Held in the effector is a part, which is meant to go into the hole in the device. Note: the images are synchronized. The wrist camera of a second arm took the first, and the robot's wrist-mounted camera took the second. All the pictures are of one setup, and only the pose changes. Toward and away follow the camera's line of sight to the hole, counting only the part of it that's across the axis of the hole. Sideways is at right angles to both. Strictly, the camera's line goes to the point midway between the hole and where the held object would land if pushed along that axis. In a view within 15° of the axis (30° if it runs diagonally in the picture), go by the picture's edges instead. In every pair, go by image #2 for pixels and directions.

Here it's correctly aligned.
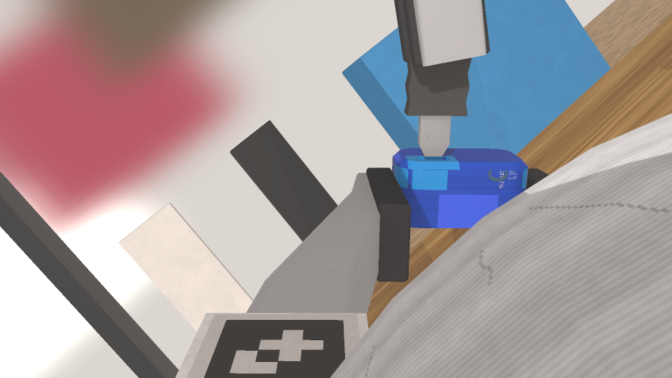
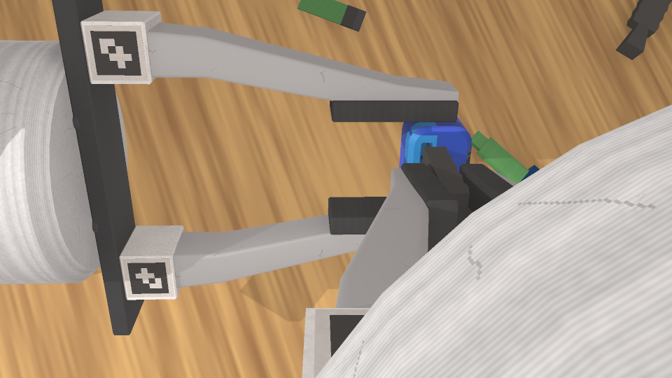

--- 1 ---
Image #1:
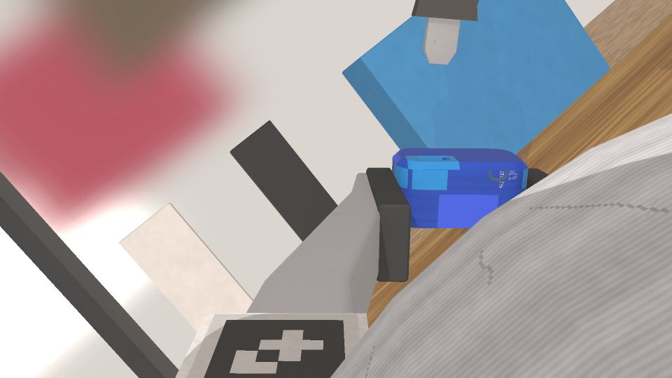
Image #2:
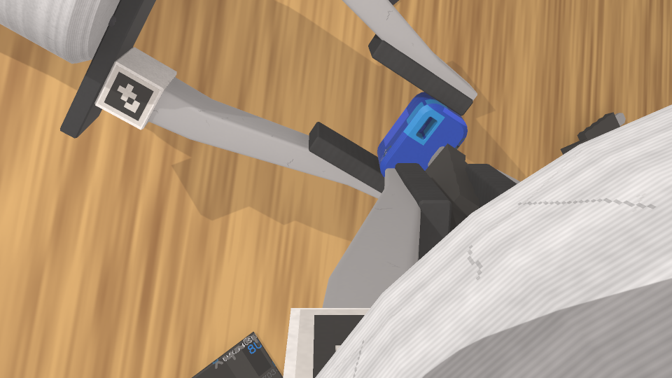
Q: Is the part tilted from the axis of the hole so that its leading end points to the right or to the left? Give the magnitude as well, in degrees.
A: right, 4.6 degrees
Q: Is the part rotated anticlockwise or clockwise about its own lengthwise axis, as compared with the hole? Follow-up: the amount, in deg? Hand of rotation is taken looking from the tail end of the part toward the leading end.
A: 0.0 degrees
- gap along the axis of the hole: 22 mm

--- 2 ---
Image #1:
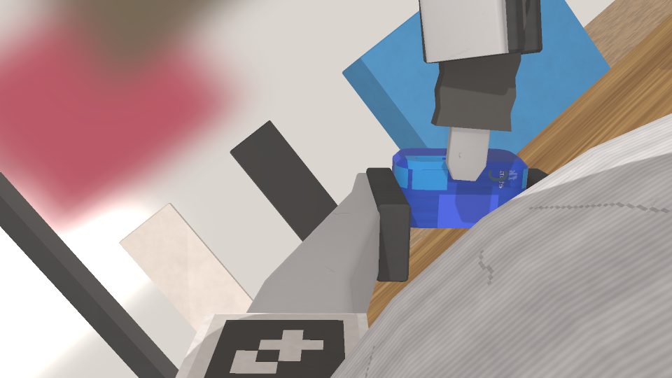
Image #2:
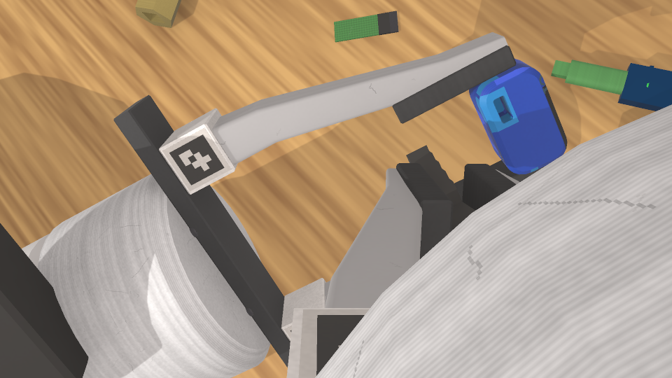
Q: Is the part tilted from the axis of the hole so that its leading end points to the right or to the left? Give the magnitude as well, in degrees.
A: left, 5.8 degrees
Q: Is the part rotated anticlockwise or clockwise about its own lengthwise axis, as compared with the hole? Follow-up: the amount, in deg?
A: clockwise, 1.5 degrees
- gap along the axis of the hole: 2 mm

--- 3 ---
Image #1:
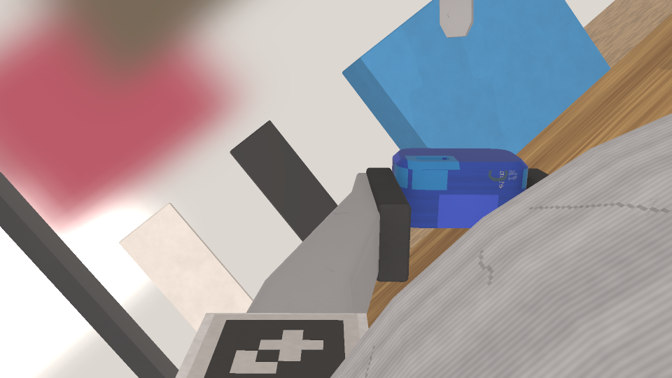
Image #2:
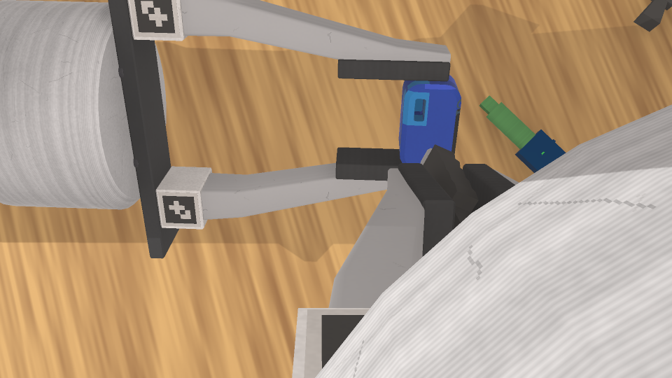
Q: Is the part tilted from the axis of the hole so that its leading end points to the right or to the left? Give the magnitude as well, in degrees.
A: left, 5.8 degrees
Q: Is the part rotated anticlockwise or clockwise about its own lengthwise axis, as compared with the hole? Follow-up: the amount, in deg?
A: clockwise, 23.8 degrees
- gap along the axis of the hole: 28 mm
